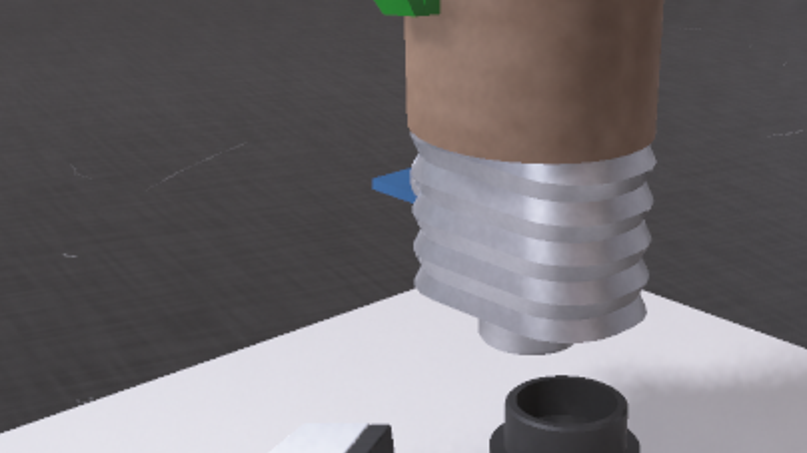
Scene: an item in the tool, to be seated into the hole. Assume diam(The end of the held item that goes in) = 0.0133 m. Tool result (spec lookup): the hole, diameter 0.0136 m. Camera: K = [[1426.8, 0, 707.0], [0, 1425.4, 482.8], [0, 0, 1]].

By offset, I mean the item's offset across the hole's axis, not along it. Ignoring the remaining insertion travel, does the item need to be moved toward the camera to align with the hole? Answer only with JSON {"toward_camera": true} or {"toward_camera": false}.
{"toward_camera": true}
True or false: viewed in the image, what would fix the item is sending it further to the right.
True
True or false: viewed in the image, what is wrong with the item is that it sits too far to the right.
False
